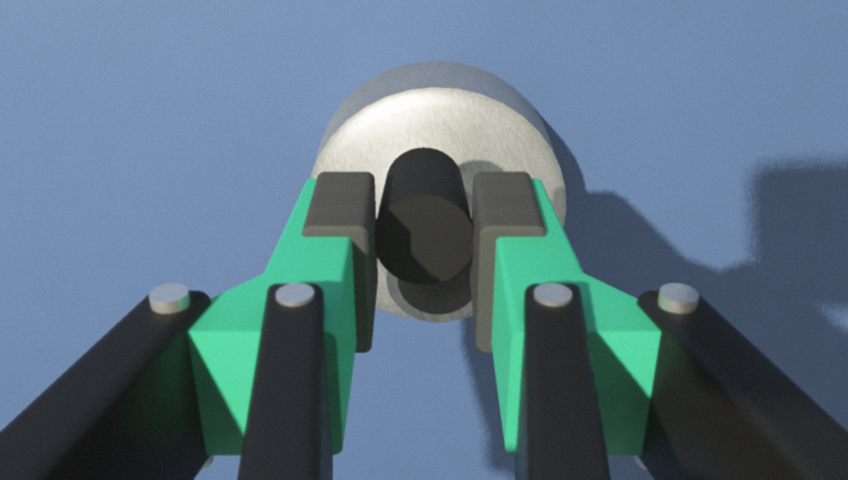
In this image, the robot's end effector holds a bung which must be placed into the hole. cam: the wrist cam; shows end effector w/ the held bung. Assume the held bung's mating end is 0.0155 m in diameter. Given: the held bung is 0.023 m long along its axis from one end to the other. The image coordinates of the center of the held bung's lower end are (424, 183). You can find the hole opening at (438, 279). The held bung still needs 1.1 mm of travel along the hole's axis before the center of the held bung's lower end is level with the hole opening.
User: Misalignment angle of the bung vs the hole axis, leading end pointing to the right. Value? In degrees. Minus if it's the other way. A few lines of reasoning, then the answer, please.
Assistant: Leading end at (424, 183)
20 mm back along its center line: (424, 232)
If it were straight, that would be at (424, 232)
The difference has a component of 0.0 px to the right
At about 6.05 px/mm, that's 0.0 / 6.05 = 0.0 mm
Its back end leans asin(0.0 / 20) = 0° that way
Final answer: 0
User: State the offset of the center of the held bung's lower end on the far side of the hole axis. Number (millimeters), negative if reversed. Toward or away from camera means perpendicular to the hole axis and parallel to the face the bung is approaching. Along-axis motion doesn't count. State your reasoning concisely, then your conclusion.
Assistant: Leading end at (424, 183), hole at (438, 279)
Gap along the axis ≈ 1.1 mm
Pushed straight in, it lands at (424, 180)
Its miss has a component of 99.2 px nearer to the camera
Scale that way ≈ 4.59 px/mm
Offset = 99.2 / 4.59 = 21.6 mm
Final answer: -21.6
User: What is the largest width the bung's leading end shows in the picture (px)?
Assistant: 77 px
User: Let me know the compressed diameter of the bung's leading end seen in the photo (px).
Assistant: 70 px
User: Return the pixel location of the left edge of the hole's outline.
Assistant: (397, 280)
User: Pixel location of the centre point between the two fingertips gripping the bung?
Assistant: (424, 230)
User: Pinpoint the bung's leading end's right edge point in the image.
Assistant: (462, 182)
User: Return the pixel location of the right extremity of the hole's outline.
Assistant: (479, 279)
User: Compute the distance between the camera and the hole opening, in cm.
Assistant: 16.7 cm
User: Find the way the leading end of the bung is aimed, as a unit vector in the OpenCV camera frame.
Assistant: [0.00, -0.47, 0.88]
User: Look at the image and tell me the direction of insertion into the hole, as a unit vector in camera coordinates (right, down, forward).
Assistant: [0.00, -0.47, 0.88]
